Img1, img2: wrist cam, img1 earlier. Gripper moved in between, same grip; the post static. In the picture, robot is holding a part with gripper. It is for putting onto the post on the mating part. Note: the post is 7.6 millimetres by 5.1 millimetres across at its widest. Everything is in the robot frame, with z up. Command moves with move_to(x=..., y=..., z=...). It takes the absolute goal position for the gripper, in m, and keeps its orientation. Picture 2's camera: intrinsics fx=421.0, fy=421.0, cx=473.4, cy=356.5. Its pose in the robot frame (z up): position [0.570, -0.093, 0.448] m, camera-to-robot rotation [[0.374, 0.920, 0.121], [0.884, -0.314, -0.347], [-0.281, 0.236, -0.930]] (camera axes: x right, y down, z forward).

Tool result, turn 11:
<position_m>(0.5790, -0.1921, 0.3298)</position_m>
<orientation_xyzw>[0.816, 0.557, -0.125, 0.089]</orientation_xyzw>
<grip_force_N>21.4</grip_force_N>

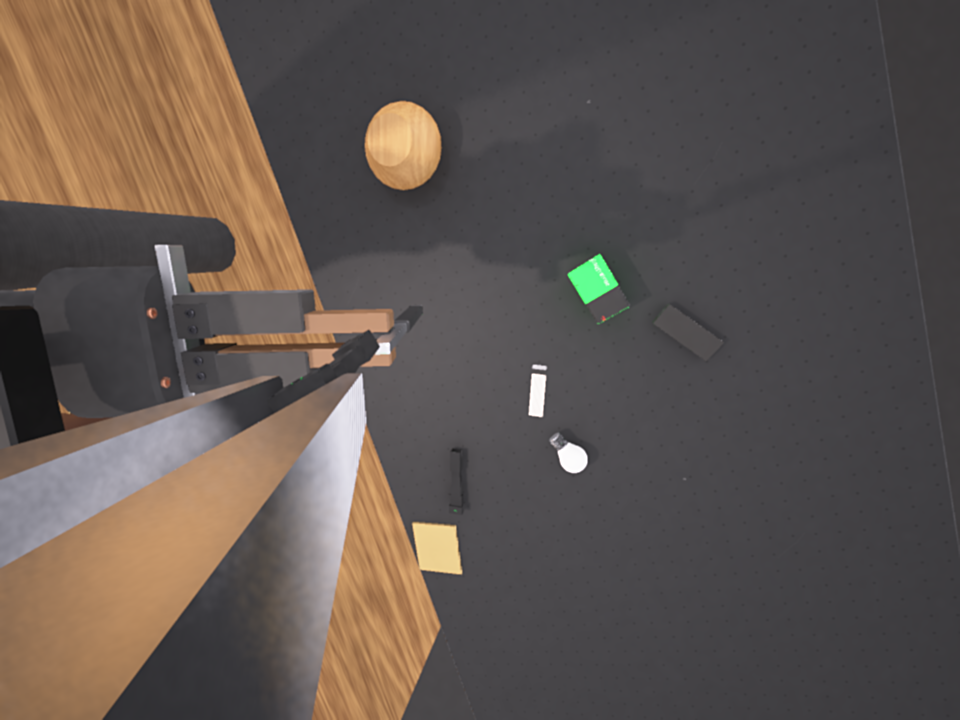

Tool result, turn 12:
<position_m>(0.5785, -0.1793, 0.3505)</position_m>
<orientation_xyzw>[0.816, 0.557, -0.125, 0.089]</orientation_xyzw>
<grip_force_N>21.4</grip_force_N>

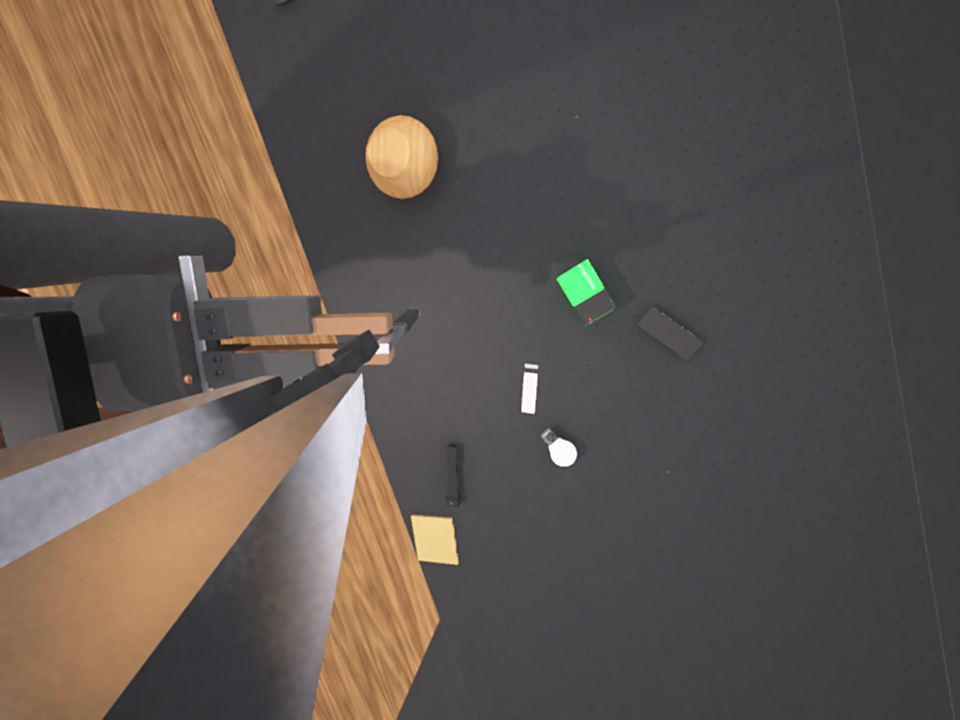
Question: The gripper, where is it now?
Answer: (0.5785, -0.1793, 0.3505)

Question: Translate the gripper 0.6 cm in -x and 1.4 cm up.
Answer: move_to(x=0.5725, y=-0.1793, z=0.3645)

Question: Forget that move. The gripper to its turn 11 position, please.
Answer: move_to(x=0.5790, y=-0.1921, z=0.3298)
